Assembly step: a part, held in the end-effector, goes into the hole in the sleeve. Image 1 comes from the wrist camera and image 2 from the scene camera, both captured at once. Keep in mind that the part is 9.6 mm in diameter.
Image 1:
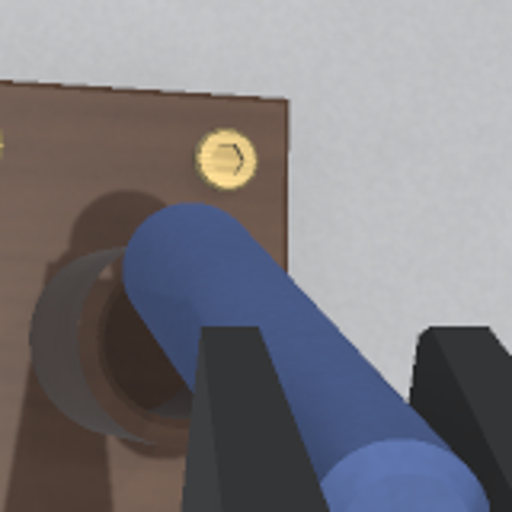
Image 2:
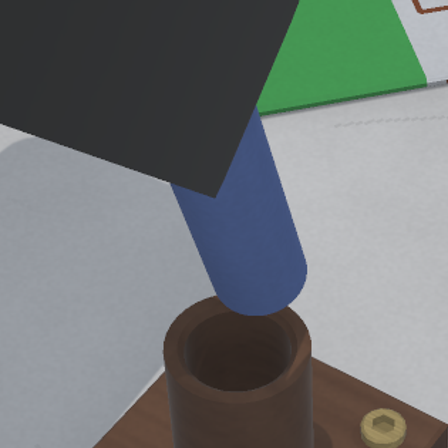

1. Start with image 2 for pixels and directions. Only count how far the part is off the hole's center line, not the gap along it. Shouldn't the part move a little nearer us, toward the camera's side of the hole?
Yes

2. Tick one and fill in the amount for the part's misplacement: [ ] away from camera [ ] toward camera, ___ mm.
Away from camera, 4.7 mm

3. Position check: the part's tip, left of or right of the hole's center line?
right

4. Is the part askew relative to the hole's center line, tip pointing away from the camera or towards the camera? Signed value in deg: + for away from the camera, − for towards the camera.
+14

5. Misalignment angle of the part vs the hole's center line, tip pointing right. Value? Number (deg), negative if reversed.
+9

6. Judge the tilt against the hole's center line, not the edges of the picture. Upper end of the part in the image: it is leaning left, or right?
left

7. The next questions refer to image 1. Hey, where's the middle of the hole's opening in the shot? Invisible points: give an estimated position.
[180, 342]

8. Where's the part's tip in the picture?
[186, 264]

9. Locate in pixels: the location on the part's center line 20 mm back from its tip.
[251, 345]

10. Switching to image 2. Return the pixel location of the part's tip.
[261, 279]

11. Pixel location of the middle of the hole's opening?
[237, 346]

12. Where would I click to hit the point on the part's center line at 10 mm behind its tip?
[243, 230]

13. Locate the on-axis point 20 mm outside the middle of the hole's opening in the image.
[228, 205]

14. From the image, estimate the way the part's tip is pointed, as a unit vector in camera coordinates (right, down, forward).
[0.07, 0.41, 0.91]

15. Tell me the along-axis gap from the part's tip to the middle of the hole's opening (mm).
4.7

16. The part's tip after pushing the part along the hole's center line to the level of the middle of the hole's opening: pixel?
[263, 310]

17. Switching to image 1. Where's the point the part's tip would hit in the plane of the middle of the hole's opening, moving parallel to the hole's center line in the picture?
[173, 266]

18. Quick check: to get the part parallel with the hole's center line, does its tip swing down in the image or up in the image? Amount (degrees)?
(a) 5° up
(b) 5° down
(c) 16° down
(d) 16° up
c

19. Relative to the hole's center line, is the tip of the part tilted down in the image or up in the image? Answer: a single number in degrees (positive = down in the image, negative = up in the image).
-16
